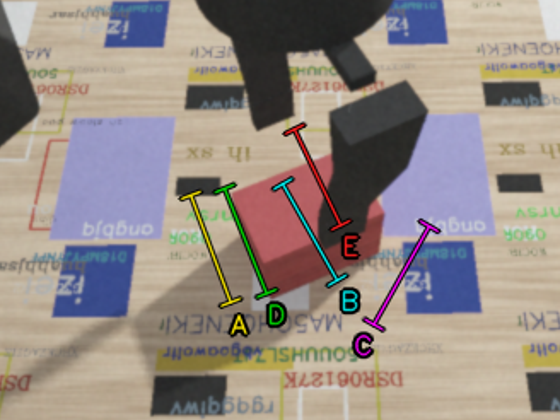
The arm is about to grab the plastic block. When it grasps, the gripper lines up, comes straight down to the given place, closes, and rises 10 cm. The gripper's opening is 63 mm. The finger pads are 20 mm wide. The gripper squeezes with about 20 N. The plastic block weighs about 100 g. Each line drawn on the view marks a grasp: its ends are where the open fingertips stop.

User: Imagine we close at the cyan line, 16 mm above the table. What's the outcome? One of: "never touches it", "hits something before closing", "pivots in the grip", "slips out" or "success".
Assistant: success
